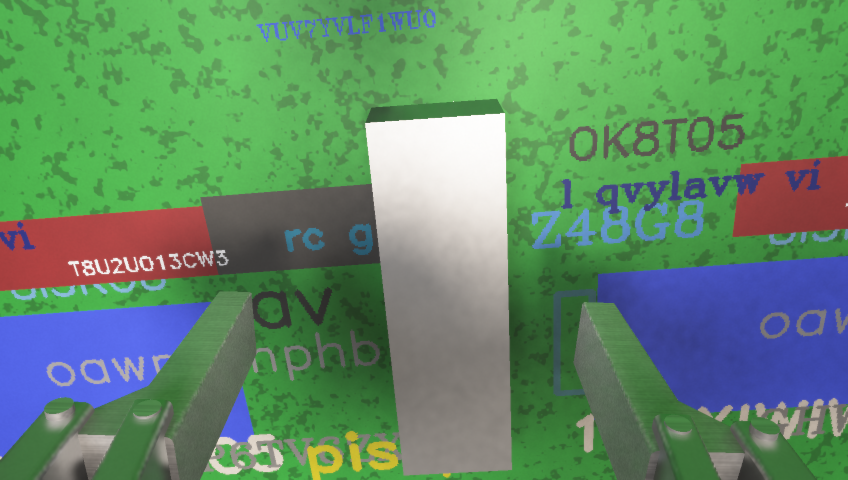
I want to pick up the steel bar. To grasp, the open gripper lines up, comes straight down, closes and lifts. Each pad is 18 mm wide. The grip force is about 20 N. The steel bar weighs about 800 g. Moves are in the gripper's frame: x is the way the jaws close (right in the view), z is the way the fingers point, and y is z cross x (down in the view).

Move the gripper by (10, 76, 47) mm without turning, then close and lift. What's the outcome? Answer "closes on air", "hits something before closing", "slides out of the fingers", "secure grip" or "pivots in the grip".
pivots in the grip

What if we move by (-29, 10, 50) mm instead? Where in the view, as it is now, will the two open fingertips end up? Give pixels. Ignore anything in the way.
(205, 270) and (451, 277)

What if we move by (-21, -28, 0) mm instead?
(153, 216) and (503, 227)
